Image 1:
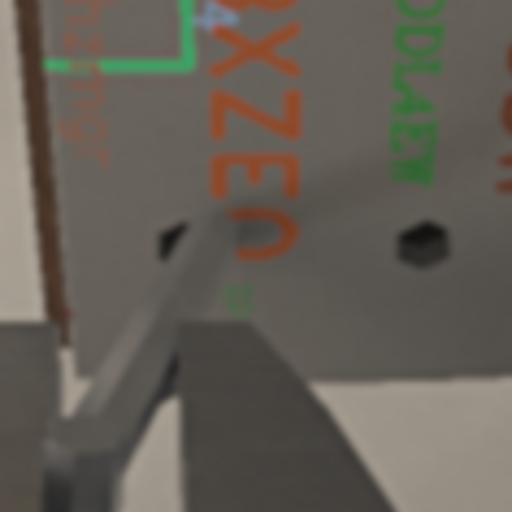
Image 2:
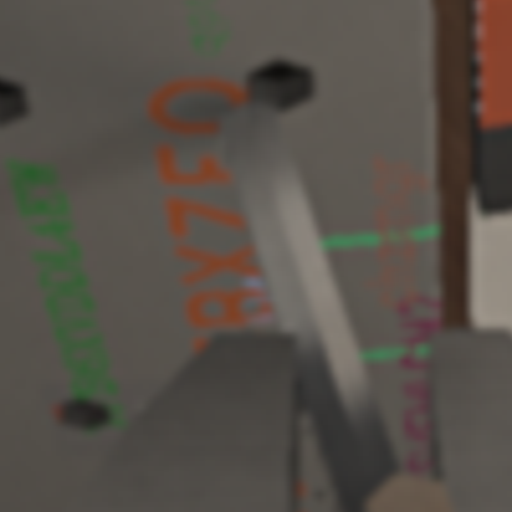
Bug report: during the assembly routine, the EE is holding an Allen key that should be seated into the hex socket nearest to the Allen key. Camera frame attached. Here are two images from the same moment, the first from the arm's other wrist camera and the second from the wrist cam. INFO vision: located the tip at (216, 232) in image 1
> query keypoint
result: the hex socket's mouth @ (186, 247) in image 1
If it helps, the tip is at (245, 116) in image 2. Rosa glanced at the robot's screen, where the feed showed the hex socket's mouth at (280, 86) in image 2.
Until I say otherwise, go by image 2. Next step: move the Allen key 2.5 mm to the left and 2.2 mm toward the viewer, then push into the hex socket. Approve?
Not yet. That move goes the wrong way. Tilt the Allen key's rear end 10 deg to the left and 12 deg toward the viewer, pivoting on its tip. Roll it 2 deg anticlockwise, as seen from its rear end. Shift the Allen key 2.5 mm to the right and 2.2 mm toward the viewer. Then push it straight in.
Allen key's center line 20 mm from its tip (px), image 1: (151, 350)
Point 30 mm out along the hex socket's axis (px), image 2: (319, 445)
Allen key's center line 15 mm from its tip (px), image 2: (303, 300)
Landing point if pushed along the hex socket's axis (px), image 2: (245, 110)
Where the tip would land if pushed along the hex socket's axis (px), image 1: (217, 227)
